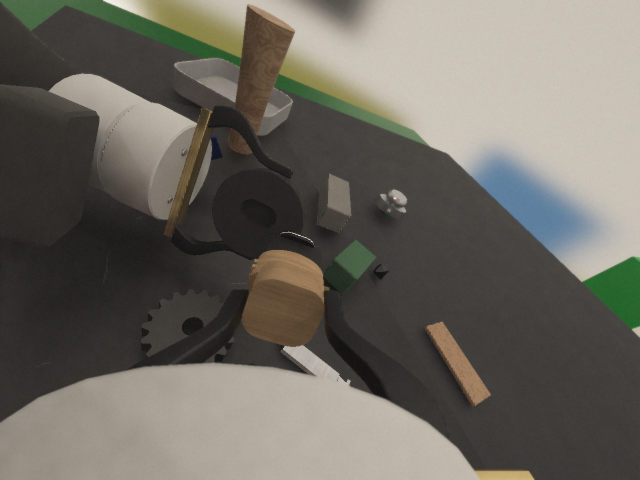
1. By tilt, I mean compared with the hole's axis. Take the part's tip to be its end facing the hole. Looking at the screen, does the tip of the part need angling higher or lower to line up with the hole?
Lower
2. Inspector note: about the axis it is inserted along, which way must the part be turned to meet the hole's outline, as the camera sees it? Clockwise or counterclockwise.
clockwise
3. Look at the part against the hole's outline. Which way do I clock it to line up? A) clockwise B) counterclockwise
A
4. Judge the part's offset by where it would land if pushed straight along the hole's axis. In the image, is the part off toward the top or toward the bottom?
Bottom
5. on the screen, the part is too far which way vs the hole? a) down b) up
a
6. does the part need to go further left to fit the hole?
yes
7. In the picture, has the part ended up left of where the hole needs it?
No
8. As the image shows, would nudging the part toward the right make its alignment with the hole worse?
Yes
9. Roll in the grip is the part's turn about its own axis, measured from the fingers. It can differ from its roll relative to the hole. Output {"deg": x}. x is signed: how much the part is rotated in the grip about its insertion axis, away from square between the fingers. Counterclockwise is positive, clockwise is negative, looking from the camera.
{"deg": -20}
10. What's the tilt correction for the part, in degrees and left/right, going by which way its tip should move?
2° right
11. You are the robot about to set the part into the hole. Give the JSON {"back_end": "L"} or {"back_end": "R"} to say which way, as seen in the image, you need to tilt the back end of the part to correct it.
{"back_end": "L"}
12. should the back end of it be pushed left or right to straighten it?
left
